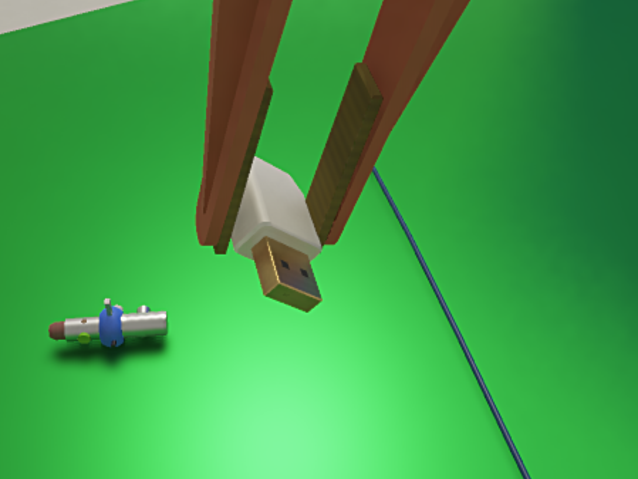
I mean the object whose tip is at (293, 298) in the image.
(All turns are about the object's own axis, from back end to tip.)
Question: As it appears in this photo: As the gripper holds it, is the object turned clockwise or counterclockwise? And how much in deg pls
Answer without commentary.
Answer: 28.9 deg clockwise
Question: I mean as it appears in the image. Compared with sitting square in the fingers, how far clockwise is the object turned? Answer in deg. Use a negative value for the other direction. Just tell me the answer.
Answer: 28.9
